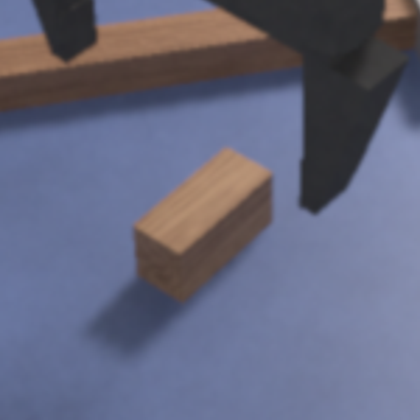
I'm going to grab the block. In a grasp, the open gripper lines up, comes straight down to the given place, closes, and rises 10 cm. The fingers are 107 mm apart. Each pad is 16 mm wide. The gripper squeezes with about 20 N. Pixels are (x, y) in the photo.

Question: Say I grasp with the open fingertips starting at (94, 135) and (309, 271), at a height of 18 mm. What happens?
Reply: It's held firmly, and lifts cleanly.
